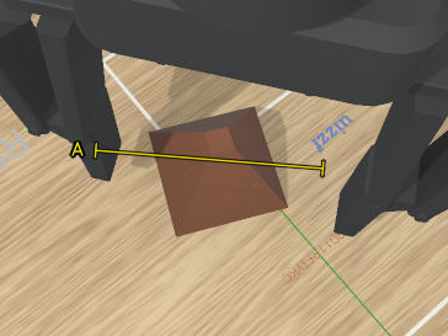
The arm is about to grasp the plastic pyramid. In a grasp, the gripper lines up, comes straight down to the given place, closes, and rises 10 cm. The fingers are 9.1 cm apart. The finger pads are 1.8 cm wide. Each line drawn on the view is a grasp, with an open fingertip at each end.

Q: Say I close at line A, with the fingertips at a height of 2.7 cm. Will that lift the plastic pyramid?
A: No.
